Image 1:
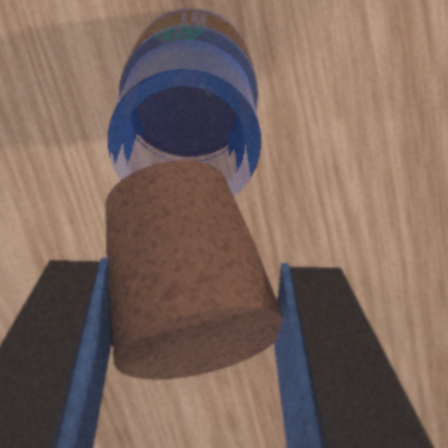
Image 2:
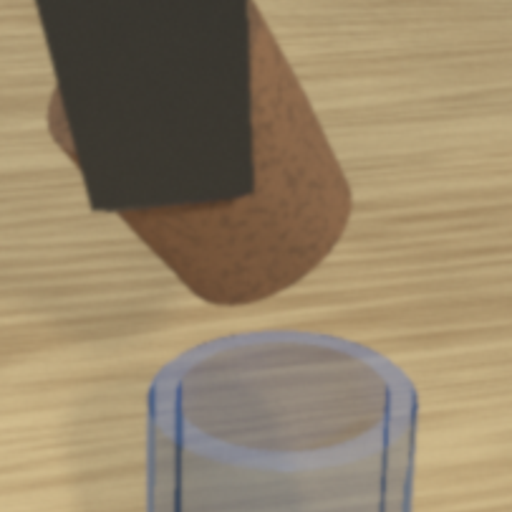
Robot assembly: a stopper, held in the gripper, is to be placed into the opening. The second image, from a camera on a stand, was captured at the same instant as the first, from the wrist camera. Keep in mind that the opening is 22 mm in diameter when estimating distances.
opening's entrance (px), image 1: (183, 145)
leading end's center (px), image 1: (167, 198)
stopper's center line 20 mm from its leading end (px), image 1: (195, 320)
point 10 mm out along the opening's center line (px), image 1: (182, 167)
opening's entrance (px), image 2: (283, 394)
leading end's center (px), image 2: (267, 232)
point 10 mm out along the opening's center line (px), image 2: (286, 307)
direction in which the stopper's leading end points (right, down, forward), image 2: [0.41, 0.72, 0.56]
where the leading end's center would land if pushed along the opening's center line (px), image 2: (262, 383)
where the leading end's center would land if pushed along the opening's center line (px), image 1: (172, 155)
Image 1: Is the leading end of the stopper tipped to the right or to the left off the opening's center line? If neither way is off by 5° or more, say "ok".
left
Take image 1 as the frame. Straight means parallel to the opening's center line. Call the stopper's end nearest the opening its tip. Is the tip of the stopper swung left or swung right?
It's swung left.
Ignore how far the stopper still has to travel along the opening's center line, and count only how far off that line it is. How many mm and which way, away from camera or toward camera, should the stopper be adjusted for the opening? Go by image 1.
2.3 mm toward the camera.
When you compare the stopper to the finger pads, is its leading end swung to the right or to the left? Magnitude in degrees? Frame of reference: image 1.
left, 14°
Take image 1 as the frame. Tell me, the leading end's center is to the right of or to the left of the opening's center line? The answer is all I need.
left
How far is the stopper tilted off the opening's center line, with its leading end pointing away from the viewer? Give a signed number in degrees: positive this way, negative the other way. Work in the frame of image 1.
-29
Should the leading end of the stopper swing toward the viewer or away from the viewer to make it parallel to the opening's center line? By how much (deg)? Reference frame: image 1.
away, 29°
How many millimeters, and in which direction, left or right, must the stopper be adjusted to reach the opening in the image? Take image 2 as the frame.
2.2 mm, right
